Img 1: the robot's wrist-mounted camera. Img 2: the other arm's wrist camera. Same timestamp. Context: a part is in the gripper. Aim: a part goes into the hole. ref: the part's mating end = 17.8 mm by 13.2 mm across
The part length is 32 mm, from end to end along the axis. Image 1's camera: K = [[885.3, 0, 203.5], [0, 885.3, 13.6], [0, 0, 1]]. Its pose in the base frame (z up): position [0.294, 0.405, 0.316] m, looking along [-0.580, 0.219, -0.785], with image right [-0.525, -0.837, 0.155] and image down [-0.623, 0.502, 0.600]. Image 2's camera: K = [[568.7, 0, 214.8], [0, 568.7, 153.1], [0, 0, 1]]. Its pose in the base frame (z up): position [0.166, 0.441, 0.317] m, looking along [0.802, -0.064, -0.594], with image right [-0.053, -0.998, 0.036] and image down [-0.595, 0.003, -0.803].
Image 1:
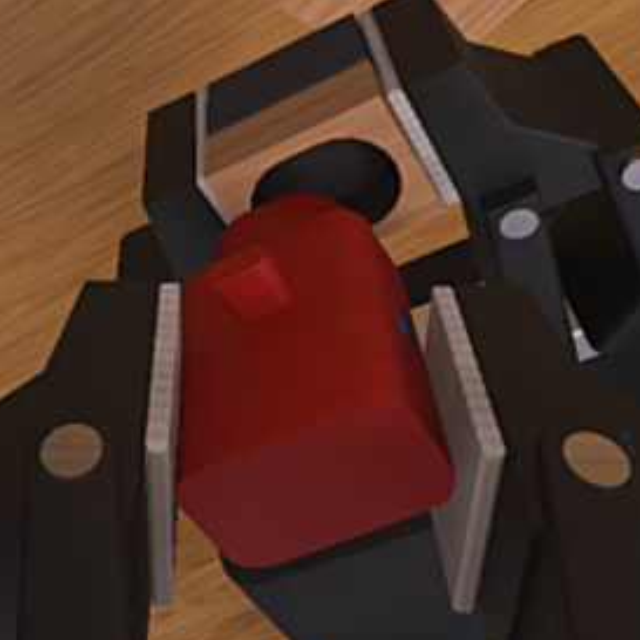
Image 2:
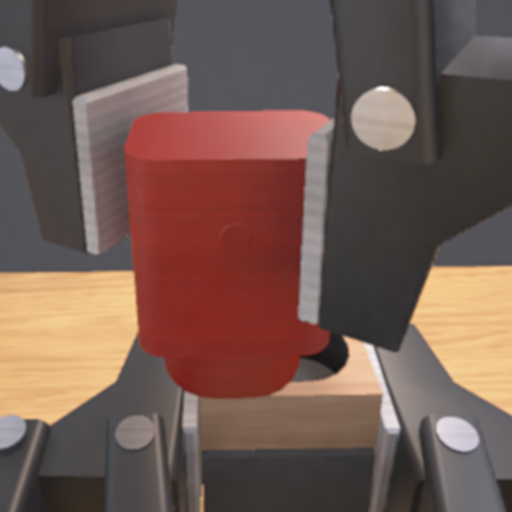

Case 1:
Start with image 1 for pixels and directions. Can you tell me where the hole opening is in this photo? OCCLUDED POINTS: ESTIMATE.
(325, 195)
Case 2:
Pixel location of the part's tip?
(285, 241)
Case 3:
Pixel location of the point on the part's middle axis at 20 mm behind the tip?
(301, 376)
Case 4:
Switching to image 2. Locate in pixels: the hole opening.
(282, 346)
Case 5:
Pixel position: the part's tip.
(231, 361)
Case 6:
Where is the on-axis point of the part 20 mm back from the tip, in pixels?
(232, 230)
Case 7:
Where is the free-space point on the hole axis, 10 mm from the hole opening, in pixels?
(285, 284)
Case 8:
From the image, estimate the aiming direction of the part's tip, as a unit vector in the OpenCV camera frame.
[0.01, 0.92, 0.38]
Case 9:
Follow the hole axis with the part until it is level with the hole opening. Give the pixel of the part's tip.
(231, 364)
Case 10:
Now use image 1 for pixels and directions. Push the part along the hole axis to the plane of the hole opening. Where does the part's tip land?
(285, 239)
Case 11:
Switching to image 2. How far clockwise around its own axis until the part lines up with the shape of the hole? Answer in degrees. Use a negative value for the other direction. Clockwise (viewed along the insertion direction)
0
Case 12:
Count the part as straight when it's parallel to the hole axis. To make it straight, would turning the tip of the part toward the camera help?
Yes
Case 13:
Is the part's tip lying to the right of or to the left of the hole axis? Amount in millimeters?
6.8 mm left
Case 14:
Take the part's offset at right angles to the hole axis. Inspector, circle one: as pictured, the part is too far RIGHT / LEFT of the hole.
Left
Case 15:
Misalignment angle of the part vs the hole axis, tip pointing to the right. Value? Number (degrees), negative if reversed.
0
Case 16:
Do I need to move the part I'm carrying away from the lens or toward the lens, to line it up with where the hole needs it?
I need to move it away from the lens.
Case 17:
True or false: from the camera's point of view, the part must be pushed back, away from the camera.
True
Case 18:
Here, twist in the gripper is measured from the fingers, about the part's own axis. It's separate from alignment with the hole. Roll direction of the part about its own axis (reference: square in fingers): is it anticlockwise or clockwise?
Anticlockwise
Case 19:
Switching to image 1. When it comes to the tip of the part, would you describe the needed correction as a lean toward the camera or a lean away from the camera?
Away
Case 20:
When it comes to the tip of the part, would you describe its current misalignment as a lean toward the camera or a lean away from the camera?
Toward
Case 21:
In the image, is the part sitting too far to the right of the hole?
No
